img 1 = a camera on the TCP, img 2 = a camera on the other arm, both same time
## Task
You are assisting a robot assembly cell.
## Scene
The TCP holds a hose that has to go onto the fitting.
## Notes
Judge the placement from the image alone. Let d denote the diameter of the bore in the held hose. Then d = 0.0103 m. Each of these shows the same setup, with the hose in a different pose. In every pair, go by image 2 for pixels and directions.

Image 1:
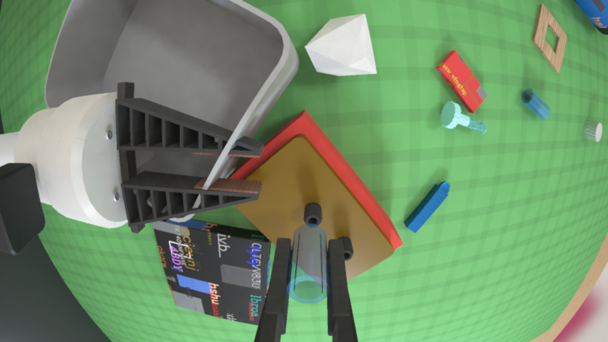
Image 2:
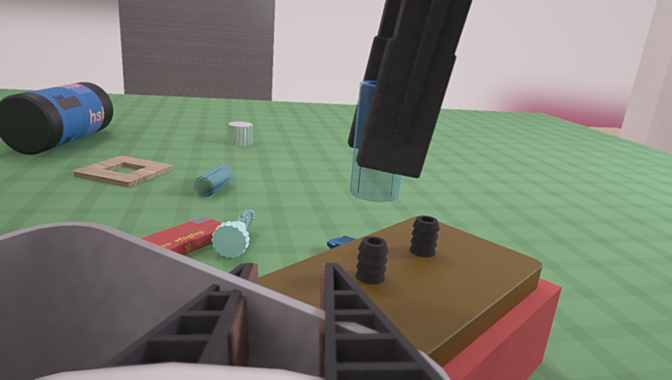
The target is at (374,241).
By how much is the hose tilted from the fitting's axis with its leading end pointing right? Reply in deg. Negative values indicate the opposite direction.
0
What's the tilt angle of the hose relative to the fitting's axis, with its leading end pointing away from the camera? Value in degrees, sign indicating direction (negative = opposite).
0
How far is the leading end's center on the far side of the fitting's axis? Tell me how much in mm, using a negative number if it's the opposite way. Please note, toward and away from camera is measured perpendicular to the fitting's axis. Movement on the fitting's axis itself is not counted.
-1.7
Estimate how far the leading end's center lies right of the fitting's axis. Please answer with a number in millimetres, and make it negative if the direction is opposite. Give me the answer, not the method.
-1.7
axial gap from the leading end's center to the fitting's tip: 16.7 mm

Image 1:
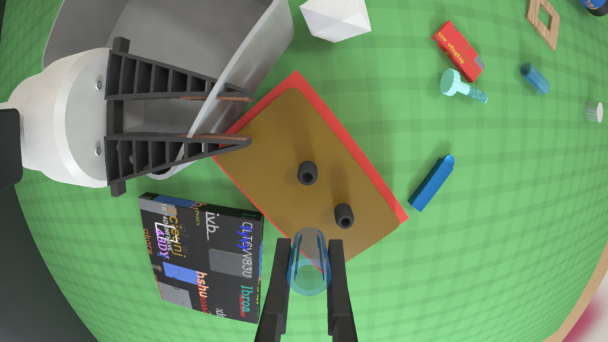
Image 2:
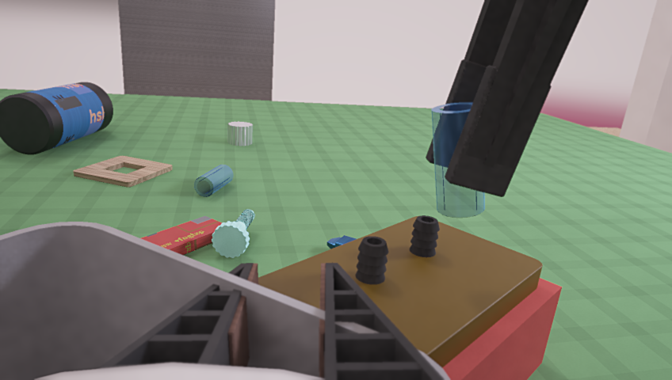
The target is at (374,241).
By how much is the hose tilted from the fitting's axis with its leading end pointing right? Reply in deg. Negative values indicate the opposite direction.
11
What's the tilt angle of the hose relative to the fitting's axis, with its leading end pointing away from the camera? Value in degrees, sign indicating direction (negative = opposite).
3
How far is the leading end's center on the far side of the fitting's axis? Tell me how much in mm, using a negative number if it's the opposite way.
10.0
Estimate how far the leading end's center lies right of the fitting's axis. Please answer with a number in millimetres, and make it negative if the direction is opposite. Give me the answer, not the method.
25.5
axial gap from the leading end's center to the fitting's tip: 11.7 mm
